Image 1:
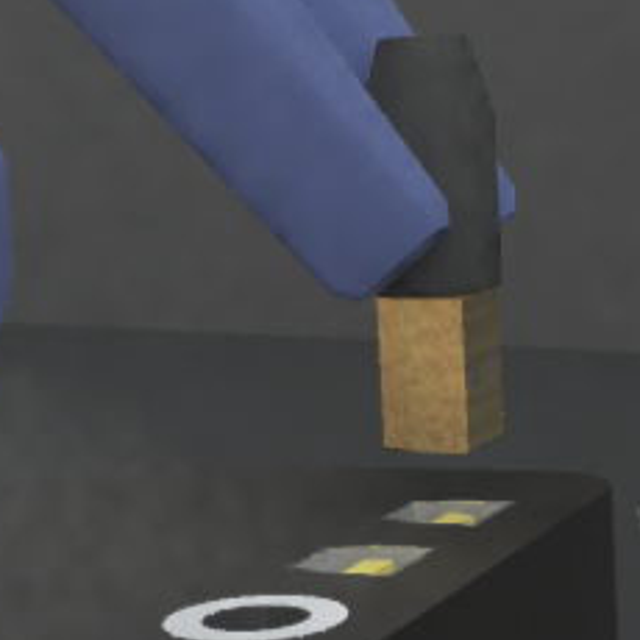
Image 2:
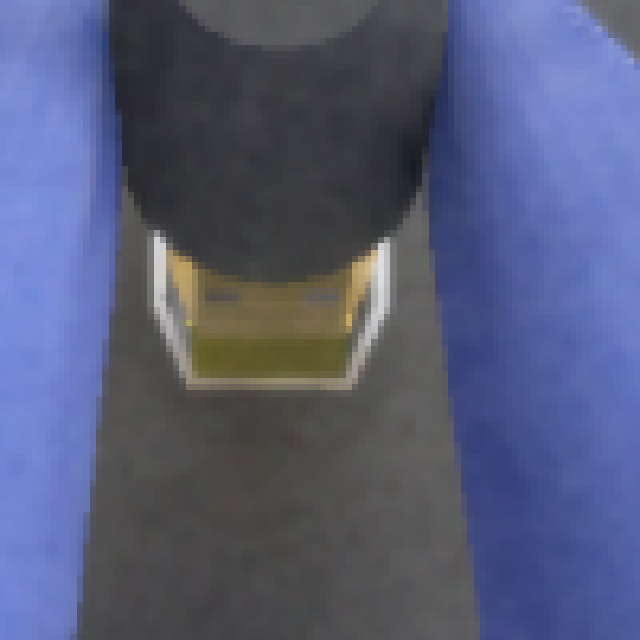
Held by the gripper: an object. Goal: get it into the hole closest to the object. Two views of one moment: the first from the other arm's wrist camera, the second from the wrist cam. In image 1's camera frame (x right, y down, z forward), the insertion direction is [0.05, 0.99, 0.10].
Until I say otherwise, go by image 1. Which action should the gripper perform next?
It's lined up and straight, so slide it straight in.
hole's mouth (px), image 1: (445,512)
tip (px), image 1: (442,444)
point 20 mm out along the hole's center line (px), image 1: (433,255)
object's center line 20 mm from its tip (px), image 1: (429,186)
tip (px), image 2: (271,245)
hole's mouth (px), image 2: (270,284)
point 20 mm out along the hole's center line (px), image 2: (274,122)
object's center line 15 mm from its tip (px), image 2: (274,119)
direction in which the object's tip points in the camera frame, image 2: [-0.02, 0.28, 0.96]
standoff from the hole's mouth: 5.3 mm
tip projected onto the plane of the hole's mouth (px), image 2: (270,284)
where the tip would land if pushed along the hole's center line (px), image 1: (445,512)

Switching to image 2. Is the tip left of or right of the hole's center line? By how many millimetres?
0.0 mm
